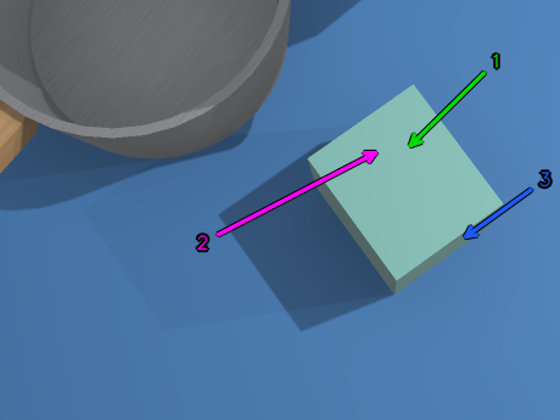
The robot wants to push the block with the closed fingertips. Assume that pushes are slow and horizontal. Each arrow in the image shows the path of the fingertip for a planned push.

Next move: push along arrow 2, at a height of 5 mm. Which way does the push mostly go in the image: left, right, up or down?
right

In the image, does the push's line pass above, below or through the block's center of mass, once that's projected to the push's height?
Above it

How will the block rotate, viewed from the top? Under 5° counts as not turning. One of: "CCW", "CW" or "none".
CW
